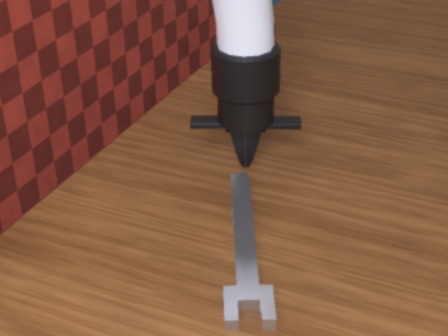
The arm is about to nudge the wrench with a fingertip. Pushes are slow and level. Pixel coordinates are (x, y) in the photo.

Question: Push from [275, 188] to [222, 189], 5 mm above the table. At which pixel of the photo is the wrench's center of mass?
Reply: [244, 248]

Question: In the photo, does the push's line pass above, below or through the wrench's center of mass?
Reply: Above it

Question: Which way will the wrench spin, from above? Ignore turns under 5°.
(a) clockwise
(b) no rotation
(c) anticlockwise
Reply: c
